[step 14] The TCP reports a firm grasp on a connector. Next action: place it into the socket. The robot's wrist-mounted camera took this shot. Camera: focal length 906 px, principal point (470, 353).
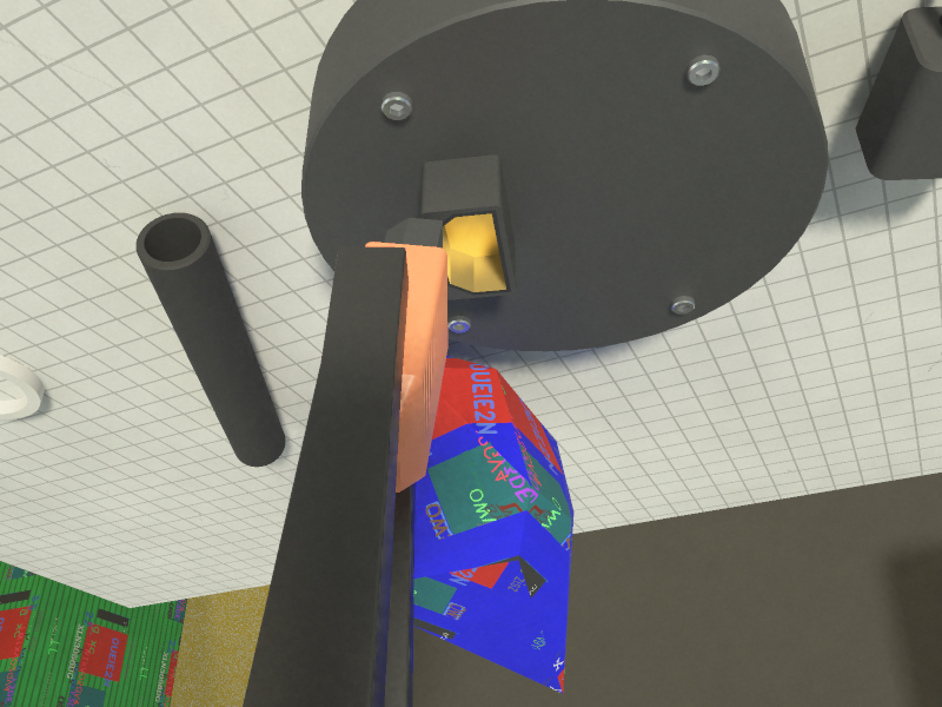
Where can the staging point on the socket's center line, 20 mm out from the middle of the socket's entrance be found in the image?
(471, 355)

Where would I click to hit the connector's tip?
(416, 265)

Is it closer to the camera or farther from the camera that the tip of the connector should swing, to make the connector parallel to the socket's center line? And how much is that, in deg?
Closer, 11°

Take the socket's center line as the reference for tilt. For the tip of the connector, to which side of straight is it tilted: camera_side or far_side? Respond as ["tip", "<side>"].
["tip", "far_side"]

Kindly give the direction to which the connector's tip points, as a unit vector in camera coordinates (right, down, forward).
[0.11, -0.73, 0.68]

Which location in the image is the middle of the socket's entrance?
(471, 256)

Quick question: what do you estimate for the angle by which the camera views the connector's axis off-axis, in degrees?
42°

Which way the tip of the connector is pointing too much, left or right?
It points too much to the right.

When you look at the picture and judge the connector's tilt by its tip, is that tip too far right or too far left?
The tip is too far right.

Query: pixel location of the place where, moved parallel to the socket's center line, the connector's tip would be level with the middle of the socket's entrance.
(417, 250)

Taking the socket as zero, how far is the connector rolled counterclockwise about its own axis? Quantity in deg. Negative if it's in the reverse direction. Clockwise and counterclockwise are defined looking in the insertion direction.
-9

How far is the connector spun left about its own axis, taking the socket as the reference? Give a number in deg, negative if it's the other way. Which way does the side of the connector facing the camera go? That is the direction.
-9

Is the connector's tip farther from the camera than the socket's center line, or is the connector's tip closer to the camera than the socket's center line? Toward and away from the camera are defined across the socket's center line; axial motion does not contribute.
Closer

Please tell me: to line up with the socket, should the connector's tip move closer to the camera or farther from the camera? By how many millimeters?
Farther, 1.4 mm

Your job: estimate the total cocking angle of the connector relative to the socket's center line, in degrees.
13°
